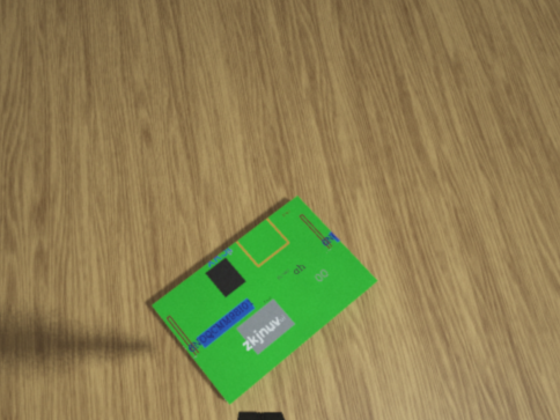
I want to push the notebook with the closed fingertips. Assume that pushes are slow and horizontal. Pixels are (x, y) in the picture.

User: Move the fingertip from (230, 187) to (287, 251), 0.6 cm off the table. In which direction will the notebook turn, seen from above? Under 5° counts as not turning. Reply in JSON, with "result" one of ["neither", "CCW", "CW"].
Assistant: {"result": "CW"}
